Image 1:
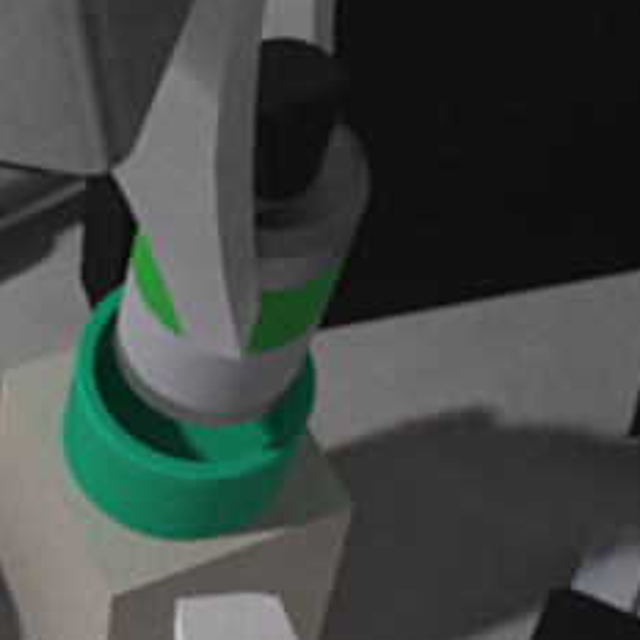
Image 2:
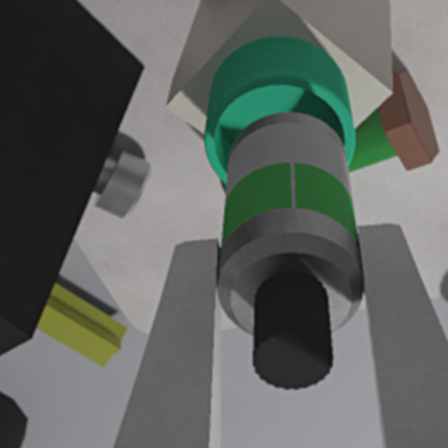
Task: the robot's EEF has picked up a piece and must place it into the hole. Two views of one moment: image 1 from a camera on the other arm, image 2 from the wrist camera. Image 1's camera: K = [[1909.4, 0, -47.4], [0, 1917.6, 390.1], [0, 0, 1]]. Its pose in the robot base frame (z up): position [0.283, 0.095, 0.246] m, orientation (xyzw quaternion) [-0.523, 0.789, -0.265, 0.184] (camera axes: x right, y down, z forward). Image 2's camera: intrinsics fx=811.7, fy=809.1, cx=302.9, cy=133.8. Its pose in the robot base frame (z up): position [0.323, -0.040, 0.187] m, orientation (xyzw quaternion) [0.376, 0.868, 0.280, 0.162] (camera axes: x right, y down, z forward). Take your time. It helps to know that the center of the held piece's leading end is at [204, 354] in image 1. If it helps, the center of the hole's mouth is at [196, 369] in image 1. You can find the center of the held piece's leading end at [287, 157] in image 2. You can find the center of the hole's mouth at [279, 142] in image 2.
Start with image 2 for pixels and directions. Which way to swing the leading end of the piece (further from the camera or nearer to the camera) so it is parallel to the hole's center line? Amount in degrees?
0°

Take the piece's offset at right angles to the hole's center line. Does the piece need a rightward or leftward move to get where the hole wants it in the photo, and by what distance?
Leftward, 1.4 mm

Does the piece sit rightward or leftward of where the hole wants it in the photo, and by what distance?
Rightward, 1.4 mm

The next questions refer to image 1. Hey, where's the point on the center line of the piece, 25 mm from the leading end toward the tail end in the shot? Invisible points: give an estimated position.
[242, 233]

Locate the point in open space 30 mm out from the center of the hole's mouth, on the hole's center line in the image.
[240, 227]

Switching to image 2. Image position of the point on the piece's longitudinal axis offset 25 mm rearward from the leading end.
[289, 241]

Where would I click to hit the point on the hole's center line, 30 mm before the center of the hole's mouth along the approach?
[281, 240]

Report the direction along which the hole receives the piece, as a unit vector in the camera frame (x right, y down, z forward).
[-0.03, -0.52, 0.86]

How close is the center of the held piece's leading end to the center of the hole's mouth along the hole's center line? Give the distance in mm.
6.1 mm

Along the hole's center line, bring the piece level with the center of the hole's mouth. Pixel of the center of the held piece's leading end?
[287, 140]

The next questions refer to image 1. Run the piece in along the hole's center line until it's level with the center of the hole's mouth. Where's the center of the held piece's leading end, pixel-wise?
[196, 380]

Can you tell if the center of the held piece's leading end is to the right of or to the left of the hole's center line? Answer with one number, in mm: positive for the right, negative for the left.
+0.4

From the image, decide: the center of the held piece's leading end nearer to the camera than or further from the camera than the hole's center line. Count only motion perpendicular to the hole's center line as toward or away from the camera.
nearer
